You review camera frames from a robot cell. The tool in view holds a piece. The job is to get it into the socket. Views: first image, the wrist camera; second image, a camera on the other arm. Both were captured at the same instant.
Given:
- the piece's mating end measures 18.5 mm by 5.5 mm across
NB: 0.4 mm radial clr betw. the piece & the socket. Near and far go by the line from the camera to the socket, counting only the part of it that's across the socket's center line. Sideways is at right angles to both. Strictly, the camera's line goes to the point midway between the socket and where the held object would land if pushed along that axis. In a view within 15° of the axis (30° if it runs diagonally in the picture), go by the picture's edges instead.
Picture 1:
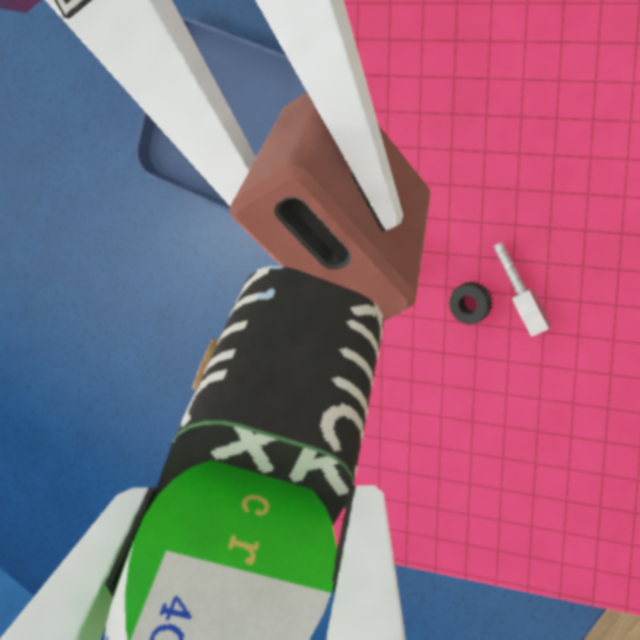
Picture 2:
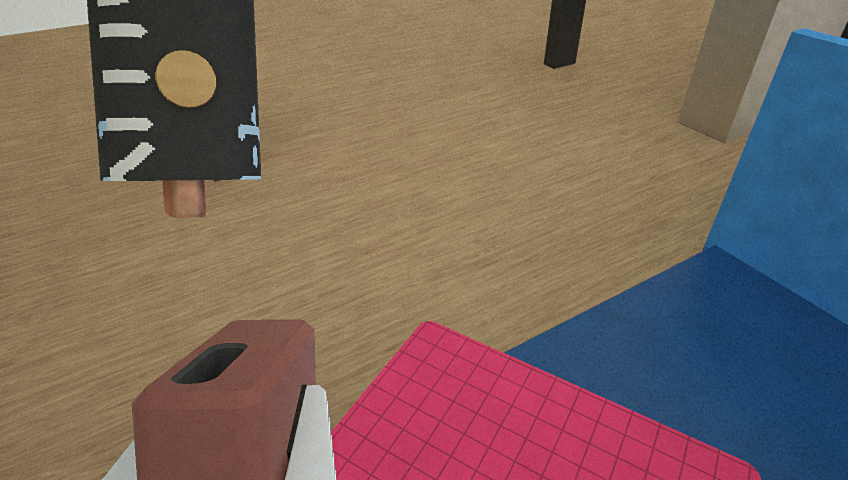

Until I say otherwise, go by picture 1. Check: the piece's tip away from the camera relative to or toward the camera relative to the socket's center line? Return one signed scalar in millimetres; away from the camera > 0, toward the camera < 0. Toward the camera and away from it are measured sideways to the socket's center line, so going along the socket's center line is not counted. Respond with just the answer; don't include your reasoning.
-2.6
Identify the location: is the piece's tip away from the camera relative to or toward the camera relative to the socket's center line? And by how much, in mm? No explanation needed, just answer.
2.6 mm toward
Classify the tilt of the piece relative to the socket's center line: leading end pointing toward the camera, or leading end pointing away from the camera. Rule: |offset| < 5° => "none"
none
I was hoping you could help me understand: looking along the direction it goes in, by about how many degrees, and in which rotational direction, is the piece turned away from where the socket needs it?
30.8° counterclockwise
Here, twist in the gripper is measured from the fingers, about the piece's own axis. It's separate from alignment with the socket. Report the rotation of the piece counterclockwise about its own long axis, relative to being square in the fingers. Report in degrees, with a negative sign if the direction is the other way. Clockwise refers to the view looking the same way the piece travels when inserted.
-27.1
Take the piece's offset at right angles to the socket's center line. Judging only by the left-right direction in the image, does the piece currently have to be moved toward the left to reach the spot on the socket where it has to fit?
Yes
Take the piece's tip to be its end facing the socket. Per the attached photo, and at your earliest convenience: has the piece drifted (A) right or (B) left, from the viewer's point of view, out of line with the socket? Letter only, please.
A
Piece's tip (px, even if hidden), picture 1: (311, 308)
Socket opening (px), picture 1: (313, 234)
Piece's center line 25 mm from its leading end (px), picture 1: (282, 402)
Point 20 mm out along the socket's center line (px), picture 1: (294, 289)
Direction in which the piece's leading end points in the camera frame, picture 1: [0.00, -0.59, 0.81]
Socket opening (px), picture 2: (212, 361)
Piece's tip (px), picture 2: (184, 214)
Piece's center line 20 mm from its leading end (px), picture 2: (177, 103)
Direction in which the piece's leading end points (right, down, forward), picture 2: [0.01, 0.99, 0.11]
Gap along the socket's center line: 27.2 mm
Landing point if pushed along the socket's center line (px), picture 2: (192, 357)
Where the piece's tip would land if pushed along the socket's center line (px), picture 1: (336, 231)
